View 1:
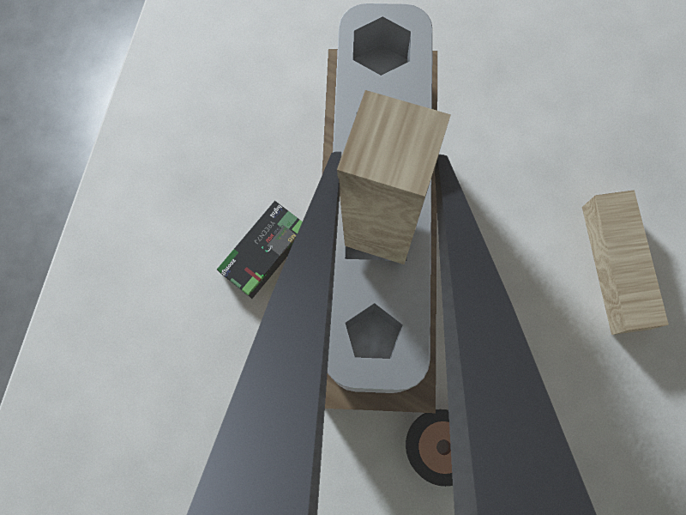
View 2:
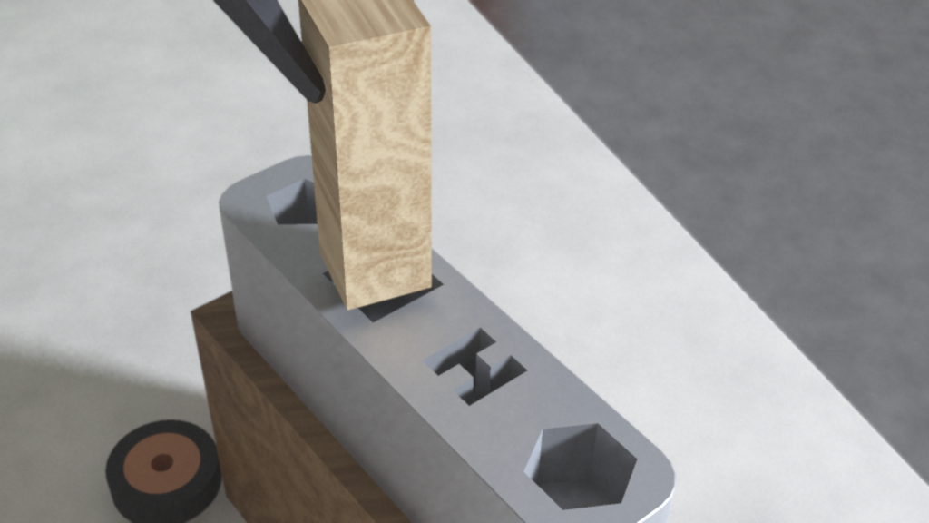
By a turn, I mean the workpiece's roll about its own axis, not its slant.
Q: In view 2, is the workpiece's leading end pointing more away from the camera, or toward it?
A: Away

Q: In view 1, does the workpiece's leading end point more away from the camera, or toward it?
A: Away

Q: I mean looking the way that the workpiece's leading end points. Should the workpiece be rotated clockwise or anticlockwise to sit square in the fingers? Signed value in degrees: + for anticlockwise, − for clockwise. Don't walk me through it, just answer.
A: 16

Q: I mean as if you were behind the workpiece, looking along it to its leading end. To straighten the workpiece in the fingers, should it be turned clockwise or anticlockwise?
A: Anticlockwise

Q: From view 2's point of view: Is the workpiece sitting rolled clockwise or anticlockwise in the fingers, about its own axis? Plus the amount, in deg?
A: Clockwise, 16°
